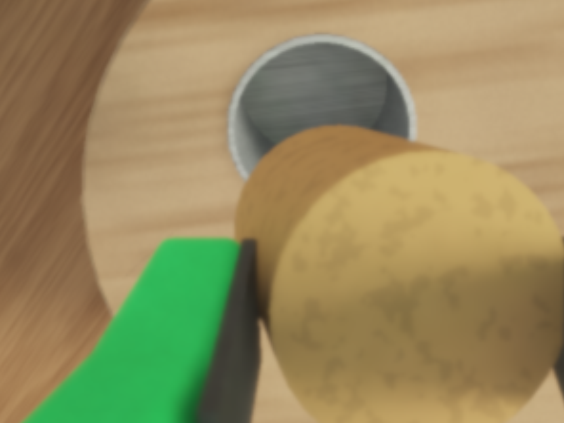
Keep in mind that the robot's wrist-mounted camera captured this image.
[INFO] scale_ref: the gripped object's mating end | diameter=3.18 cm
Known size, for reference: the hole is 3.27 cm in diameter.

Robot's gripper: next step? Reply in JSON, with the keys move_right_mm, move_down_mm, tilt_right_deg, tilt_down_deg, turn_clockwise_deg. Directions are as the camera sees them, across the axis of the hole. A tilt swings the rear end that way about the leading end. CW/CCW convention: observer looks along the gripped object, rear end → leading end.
{"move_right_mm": 0.0, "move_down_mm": -3.1, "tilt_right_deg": -10, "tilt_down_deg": 7, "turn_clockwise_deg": 0}
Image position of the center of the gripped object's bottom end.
(335, 226)
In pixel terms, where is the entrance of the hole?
(322, 130)
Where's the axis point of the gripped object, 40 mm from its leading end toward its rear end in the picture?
(414, 297)
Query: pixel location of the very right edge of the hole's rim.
(409, 128)
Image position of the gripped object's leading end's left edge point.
(234, 231)
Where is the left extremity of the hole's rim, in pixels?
(233, 131)
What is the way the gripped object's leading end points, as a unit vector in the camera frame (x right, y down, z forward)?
[-0.23, -0.18, 0.96]
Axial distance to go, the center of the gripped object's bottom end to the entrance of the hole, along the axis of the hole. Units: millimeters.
Can't tell exactly from nearly end-on: roughly 44 to 65 mm. A side view would help.
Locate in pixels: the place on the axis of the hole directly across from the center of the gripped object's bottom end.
(335, 206)
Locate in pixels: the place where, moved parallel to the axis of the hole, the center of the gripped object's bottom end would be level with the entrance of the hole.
(322, 146)
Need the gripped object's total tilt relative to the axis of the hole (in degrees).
12 degrees
